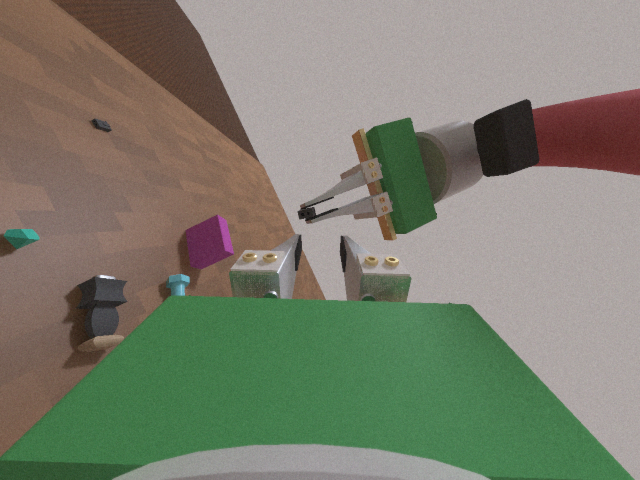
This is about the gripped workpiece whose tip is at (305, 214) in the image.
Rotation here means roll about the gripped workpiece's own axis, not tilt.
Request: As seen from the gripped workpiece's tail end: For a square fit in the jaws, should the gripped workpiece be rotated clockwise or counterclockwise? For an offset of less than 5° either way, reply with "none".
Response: Clockwise
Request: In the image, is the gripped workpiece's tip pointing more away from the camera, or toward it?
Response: Toward
